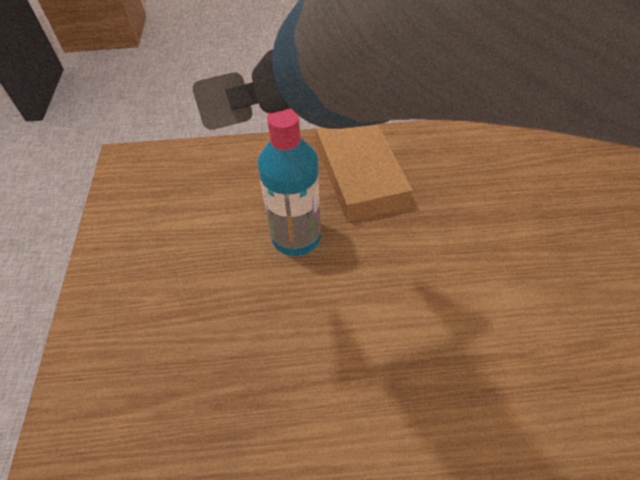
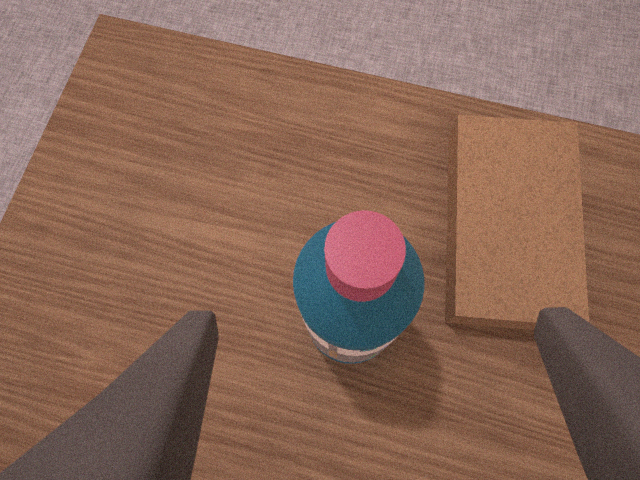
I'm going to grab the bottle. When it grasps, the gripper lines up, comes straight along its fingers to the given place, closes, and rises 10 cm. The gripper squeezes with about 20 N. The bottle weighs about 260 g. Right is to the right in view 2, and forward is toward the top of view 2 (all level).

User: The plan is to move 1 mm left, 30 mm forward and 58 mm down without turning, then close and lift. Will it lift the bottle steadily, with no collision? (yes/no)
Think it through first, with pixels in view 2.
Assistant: Open fingertips: (253, 262) and (463, 260)
Their height above the table: 161 mm
Way in: clear.
The fingers overlap it by 15 mm from their tips.
Width at the pads: 27 mm
Once gripped, the pads press on it about 5° from head-on.
Weight: about 260 g
Center of mass: (354, 299)
The pads can hold that.
Answer: yes

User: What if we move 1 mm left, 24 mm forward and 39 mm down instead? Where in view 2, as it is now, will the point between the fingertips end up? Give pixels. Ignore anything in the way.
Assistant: (362, 263)

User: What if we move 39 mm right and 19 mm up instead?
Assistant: (577, 309)

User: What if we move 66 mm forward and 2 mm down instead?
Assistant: (367, 87)
